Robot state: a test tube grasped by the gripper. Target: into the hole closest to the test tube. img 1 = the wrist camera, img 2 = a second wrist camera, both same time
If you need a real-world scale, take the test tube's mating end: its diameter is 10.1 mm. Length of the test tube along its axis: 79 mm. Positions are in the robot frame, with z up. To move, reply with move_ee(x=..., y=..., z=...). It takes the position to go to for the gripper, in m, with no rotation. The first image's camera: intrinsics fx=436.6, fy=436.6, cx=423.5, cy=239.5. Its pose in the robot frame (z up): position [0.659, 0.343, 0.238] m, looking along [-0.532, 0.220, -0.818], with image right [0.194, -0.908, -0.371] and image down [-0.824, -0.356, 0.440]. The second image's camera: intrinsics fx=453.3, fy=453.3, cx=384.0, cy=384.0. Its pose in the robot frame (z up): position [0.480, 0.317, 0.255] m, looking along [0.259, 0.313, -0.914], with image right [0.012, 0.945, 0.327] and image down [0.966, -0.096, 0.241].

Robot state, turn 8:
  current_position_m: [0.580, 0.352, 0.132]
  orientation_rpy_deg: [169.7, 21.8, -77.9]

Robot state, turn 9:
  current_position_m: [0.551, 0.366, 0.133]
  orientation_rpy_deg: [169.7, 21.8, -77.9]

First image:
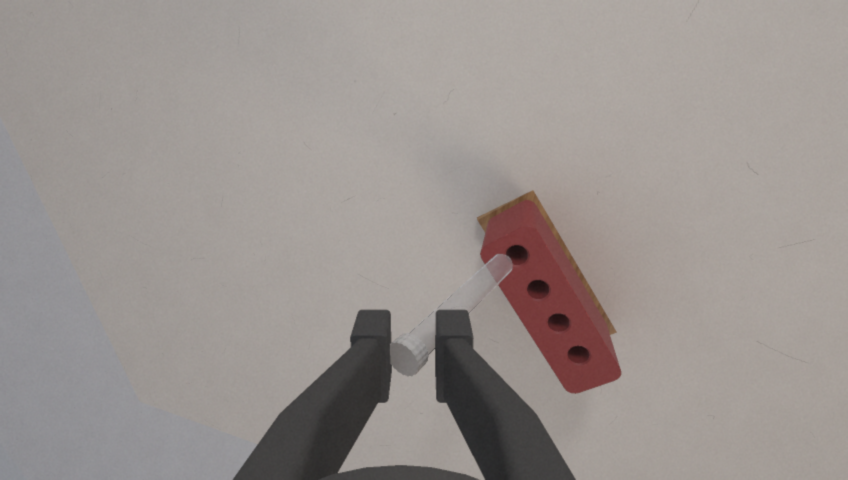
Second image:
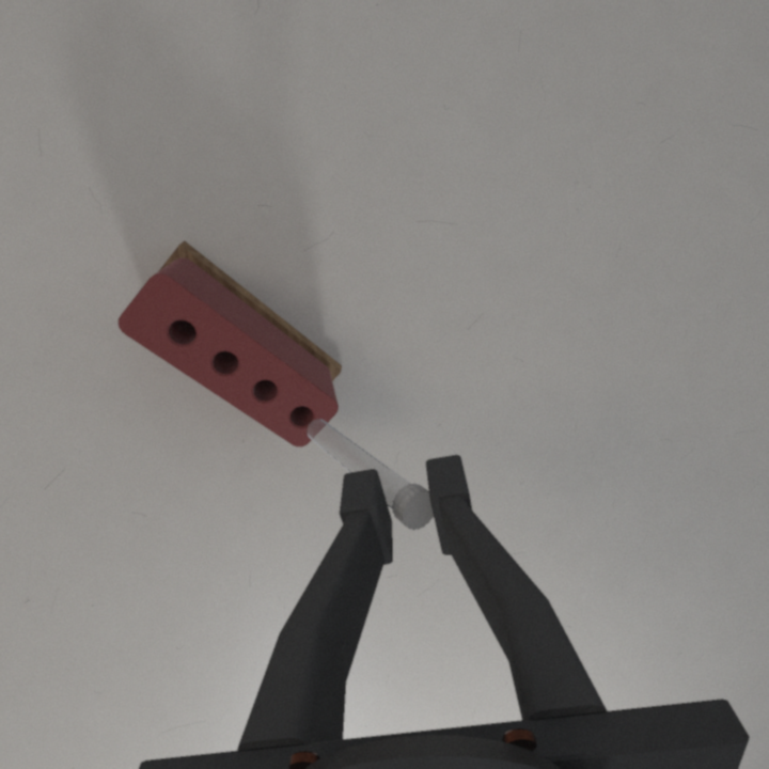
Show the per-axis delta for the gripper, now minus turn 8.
[-0.029, 0.014, 0.001]
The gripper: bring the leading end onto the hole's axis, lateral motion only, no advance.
move_ee(x=0.551, y=0.360, z=0.132)
